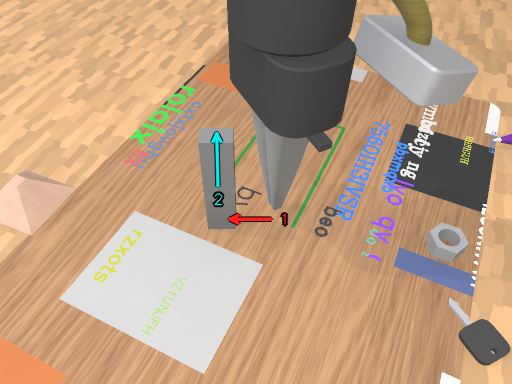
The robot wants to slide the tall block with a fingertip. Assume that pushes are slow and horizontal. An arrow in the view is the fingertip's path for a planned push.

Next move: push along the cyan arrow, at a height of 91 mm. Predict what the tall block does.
It starts to tip over.
